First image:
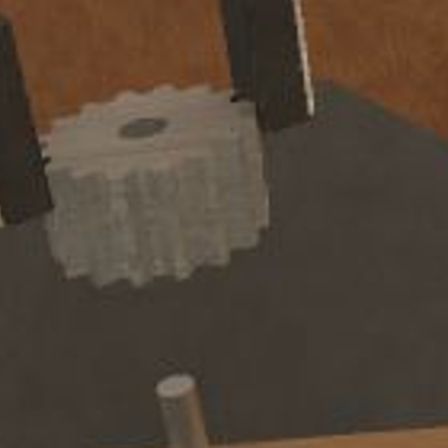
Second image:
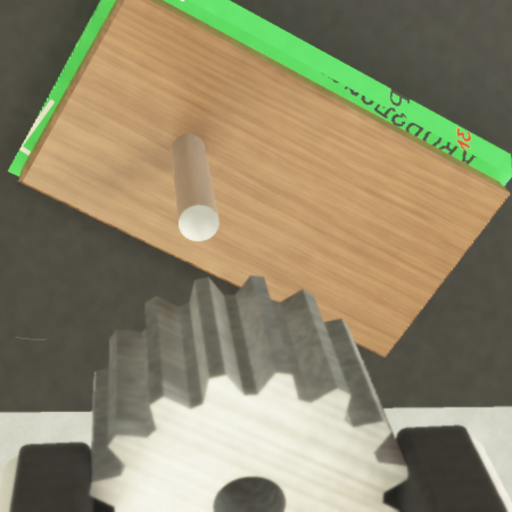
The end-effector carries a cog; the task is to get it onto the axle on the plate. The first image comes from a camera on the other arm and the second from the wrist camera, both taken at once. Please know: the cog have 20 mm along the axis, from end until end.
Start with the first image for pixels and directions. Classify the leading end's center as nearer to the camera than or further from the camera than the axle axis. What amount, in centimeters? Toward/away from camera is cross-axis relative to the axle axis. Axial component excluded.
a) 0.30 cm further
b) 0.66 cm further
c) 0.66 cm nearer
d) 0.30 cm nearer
c
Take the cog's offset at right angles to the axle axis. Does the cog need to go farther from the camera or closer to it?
Farther from the camera, by 6.6 mm.
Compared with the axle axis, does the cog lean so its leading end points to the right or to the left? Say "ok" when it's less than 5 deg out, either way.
ok
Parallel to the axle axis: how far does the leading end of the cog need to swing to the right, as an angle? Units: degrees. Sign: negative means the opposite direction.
1
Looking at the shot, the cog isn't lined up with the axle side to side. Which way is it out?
Right
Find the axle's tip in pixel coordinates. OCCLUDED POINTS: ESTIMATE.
(175, 385)
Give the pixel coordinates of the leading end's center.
(161, 231)
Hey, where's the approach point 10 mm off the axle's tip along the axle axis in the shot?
(165, 343)
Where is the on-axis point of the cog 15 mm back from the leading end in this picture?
(147, 156)
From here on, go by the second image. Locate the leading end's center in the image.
(229, 392)
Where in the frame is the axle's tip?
(198, 223)
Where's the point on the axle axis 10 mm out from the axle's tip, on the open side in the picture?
(203, 252)
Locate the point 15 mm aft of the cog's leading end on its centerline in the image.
(243, 471)
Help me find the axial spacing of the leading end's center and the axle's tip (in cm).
3.67
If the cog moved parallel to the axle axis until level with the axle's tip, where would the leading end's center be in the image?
(208, 258)
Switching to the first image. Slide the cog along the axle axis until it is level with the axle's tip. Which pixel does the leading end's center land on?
(198, 399)
